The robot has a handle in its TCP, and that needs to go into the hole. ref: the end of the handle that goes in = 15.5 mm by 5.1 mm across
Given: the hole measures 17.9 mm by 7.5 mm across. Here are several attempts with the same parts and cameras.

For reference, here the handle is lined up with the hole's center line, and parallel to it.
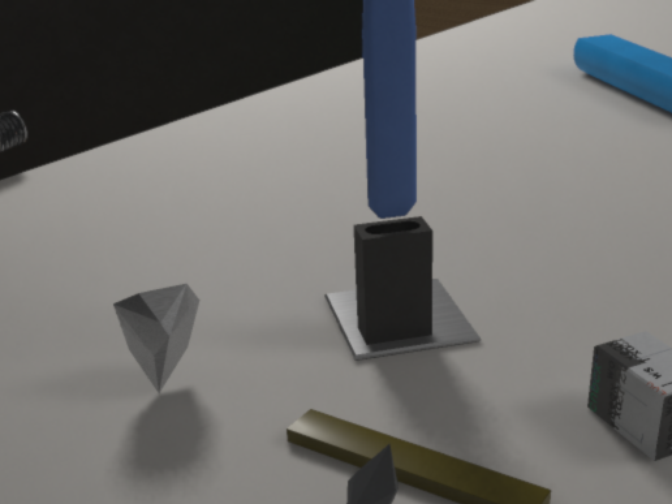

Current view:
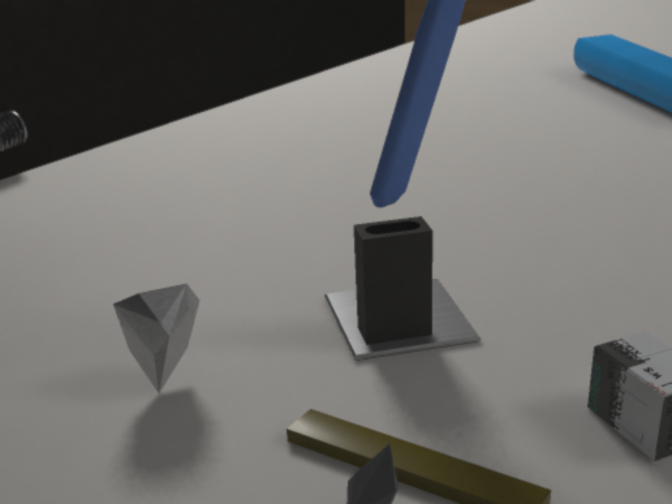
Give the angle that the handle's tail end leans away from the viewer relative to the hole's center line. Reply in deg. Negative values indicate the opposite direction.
-6
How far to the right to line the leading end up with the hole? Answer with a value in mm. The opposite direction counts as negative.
2.4
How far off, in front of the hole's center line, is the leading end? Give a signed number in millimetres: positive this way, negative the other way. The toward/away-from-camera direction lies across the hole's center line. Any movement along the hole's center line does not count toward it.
0.2
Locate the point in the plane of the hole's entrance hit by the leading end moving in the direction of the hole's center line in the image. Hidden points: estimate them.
[385, 227]
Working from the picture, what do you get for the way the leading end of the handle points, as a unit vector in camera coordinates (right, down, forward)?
[-0.26, 0.75, 0.60]
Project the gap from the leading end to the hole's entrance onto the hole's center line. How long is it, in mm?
8.2 mm

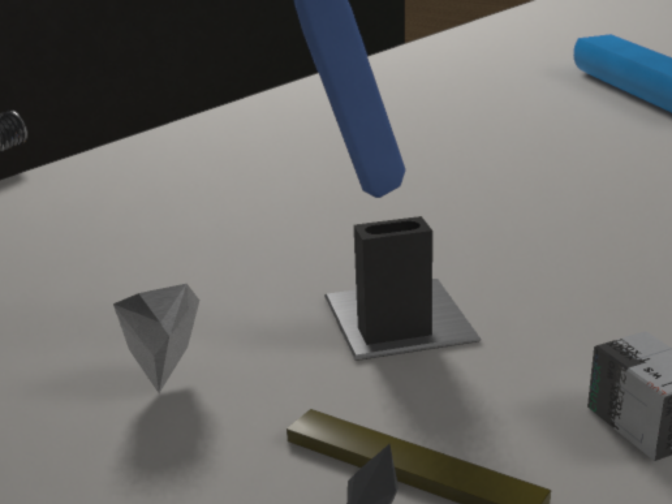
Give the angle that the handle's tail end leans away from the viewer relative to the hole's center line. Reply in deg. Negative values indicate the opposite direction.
-5
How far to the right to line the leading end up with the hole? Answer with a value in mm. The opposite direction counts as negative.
1.2
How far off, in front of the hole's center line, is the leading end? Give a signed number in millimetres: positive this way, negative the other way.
-5.6
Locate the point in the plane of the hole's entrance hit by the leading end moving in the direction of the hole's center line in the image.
[388, 220]
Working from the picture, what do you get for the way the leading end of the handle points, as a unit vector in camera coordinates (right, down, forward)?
[0.32, 0.75, 0.58]
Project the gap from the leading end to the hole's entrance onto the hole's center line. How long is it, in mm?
10.0 mm

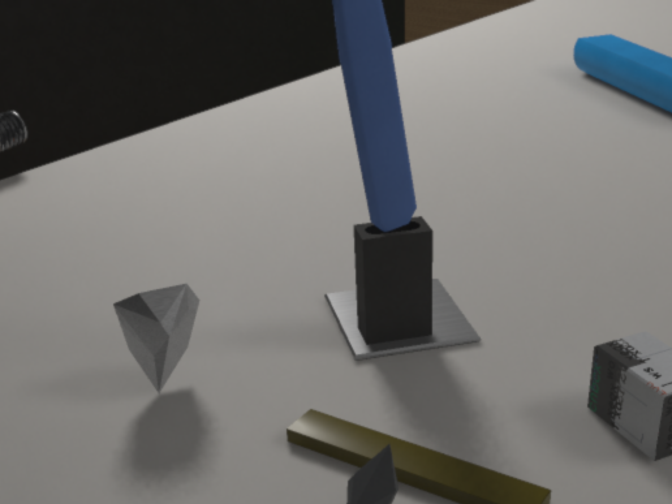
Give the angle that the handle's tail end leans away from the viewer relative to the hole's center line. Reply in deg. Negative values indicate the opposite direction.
-5
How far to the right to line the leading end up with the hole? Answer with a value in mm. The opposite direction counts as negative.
-0.9
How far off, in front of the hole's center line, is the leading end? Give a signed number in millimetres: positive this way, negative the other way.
3.3
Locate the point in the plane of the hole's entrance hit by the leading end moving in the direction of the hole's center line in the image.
[395, 231]
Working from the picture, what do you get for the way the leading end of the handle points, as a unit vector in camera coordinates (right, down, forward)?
[0.17, 0.78, 0.60]
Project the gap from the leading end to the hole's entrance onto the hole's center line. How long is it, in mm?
2.0 mm

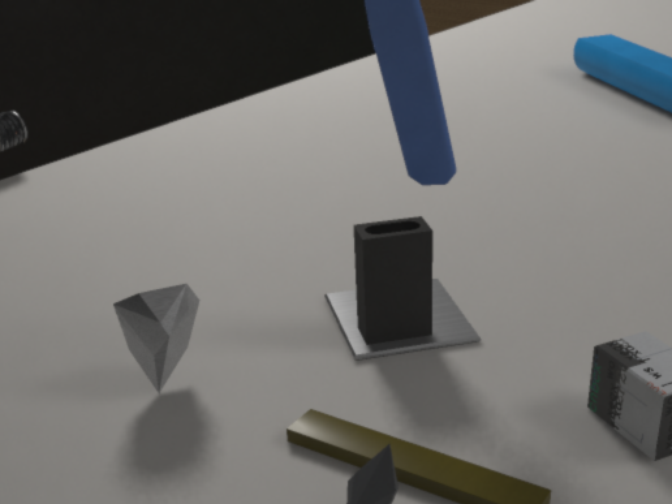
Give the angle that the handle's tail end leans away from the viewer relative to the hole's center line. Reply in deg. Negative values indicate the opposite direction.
-21
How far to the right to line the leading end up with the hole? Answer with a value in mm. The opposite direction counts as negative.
-13.1
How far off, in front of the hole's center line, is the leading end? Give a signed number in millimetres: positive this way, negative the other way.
-5.7
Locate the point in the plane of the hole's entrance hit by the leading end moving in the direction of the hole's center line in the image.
[434, 219]
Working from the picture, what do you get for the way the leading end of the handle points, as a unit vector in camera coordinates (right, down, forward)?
[0.22, 0.58, 0.79]
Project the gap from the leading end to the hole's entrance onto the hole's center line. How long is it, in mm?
12.7 mm

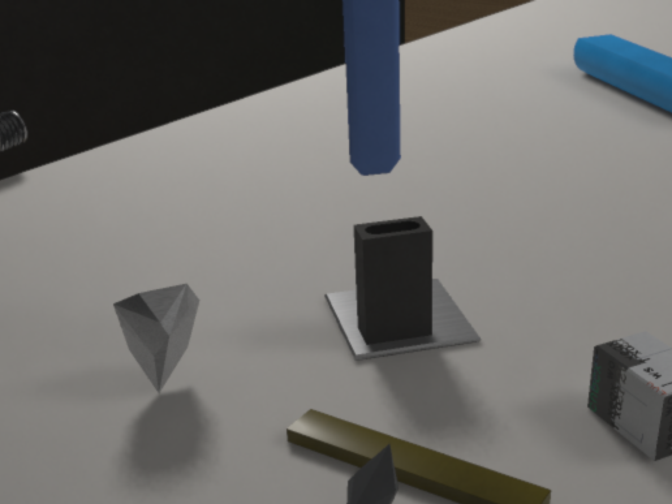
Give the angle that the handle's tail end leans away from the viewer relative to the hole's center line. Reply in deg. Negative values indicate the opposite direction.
0
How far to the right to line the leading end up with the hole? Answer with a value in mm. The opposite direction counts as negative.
4.9
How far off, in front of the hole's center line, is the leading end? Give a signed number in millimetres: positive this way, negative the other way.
3.8
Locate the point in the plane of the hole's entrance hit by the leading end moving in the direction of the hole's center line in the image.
[377, 232]
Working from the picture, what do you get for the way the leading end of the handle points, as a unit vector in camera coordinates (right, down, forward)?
[0.03, 0.84, 0.54]
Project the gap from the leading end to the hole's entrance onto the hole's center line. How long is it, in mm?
19.4 mm

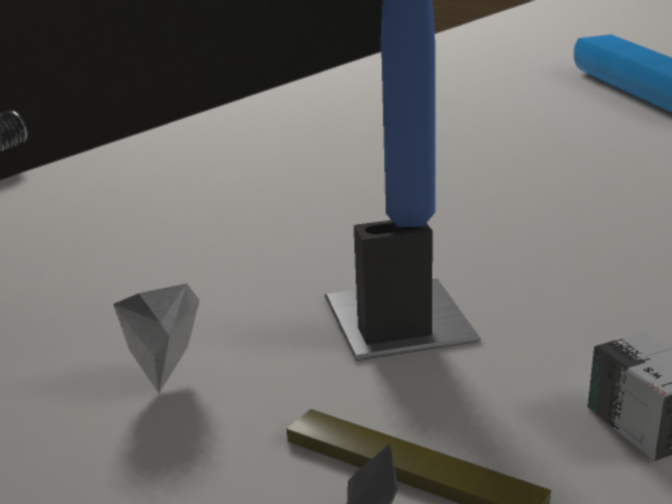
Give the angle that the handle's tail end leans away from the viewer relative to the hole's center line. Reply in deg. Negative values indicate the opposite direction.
1
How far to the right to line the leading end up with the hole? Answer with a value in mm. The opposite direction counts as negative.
-5.6
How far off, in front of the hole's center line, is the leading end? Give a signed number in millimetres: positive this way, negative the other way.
-0.5
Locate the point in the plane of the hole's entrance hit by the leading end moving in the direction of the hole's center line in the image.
[410, 226]
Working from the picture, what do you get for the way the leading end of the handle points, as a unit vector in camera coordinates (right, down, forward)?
[0.03, 0.85, 0.53]
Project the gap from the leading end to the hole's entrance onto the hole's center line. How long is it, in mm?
0.6 mm
